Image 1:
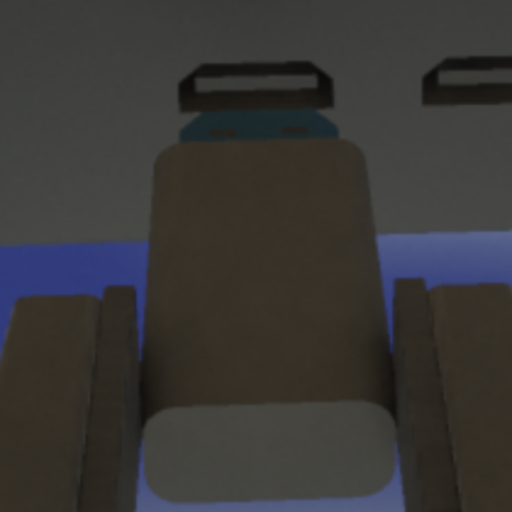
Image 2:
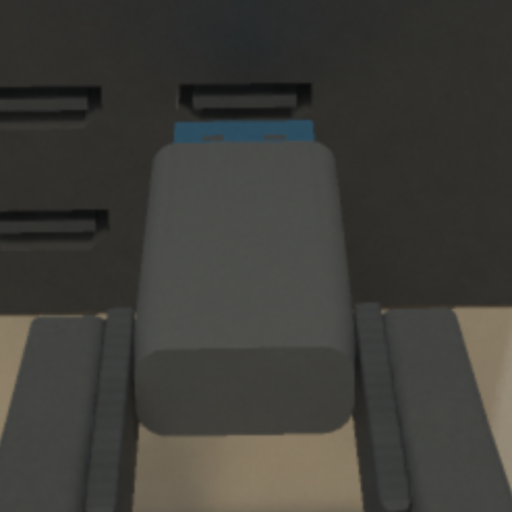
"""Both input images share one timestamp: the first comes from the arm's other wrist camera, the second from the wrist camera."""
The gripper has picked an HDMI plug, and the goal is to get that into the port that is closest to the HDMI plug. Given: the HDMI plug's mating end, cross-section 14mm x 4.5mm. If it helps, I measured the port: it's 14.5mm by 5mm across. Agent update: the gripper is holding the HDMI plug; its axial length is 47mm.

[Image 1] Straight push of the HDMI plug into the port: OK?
Yes. It's lined up and straight, so slide it straight in.
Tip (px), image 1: (258, 131)
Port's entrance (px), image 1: (256, 86)
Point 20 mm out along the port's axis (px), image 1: (259, 192)
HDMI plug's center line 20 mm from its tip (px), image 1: (262, 248)
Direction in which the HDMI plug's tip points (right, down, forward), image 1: [-0.04, -0.48, 0.88]
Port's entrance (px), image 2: (245, 104)
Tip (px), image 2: (244, 140)
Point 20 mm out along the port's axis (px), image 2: (245, 188)
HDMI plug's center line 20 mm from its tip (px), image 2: (244, 231)
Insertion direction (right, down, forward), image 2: [-0.03, -0.45, 0.89]
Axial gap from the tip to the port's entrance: 9 mm
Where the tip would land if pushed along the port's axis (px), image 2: (243, 105)
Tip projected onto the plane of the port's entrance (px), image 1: (257, 86)
